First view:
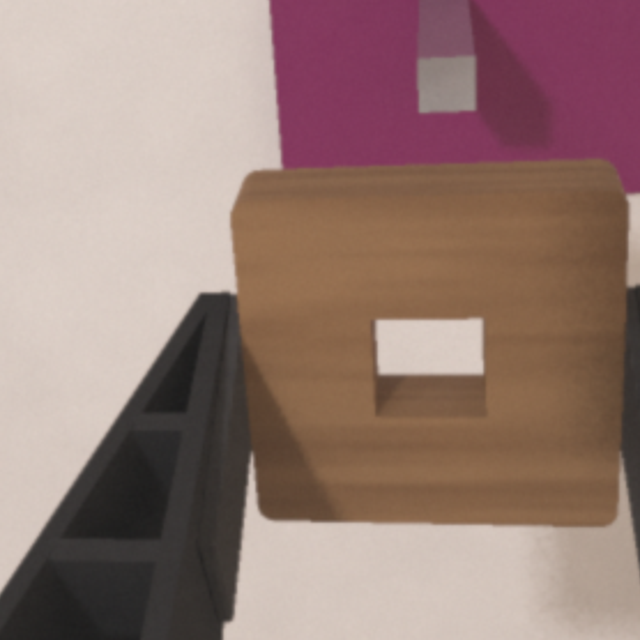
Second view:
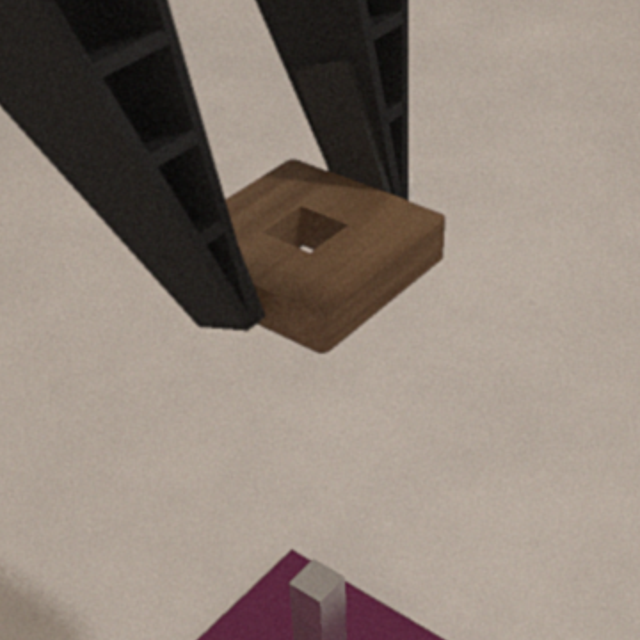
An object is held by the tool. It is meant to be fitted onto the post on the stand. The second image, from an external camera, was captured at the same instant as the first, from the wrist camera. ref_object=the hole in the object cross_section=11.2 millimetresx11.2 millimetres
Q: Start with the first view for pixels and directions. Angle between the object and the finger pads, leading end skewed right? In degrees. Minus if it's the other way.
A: 0
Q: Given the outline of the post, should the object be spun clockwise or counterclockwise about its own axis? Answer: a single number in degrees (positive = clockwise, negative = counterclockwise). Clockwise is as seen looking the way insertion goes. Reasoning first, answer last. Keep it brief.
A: Across its leading end, its midline runs from [255, 330] to [611, 326]
Matched to the post, that would run from [255, 330] to [611, 326]
So it's rolled about 0°
Final answer: 0
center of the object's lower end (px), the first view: [429, 328]
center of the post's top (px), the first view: [446, 84]
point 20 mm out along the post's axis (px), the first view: [448, 121]
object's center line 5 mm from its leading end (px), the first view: [429, 351]
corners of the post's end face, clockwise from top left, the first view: [417, 58], [475, 56], [475, 110], [419, 112]
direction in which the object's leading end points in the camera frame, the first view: [0.15, -0.39, 0.91]
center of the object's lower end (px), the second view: [307, 269]
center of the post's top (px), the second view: [317, 579]
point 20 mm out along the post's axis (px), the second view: [314, 524]
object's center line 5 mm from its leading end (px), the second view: [306, 246]
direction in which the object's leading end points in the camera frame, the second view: [0.02, 0.72, 0.69]
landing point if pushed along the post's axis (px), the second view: [321, 570]
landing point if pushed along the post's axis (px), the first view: [429, 90]
